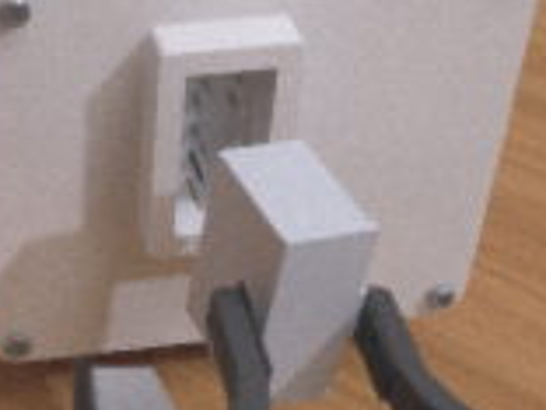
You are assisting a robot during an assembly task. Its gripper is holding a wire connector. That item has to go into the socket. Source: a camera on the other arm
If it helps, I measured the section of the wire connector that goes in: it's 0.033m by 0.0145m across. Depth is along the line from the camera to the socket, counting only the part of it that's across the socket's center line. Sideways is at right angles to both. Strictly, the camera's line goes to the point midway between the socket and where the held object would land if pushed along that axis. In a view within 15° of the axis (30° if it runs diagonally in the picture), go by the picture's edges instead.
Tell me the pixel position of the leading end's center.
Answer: (241, 225)
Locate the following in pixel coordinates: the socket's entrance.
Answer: (224, 155)
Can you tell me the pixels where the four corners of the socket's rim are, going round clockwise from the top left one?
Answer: (186, 76), (278, 67), (258, 228), (174, 237)
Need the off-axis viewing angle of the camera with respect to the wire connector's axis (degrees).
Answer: 49.4 degrees
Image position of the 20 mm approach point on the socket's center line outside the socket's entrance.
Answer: (259, 233)
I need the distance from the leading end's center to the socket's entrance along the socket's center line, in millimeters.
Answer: 12.0 mm
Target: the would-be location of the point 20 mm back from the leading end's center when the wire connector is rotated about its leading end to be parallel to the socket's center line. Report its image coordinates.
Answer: (278, 311)
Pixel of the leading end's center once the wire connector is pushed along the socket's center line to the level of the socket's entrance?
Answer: (220, 179)
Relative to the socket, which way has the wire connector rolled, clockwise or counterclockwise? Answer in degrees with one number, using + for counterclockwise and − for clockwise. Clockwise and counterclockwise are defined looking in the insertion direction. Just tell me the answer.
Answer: -5.5
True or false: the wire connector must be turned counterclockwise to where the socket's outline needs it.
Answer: True
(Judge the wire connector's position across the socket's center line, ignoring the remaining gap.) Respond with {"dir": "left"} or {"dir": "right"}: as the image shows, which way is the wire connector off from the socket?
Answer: {"dir": "left"}
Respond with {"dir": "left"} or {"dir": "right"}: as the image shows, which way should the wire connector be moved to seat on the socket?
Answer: {"dir": "right"}
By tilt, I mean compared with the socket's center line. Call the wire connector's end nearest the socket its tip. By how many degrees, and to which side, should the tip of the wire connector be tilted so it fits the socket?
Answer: 8.5° to the right
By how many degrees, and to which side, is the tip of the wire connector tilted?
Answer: 8.5° to the left
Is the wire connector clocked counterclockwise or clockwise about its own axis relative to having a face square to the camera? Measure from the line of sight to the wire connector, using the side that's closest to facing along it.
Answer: clockwise
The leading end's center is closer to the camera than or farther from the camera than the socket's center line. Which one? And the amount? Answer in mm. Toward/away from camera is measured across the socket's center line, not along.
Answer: farther, 4.7 mm
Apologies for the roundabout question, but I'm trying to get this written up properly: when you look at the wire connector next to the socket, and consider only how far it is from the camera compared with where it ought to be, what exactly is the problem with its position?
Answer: It's too far from the camera
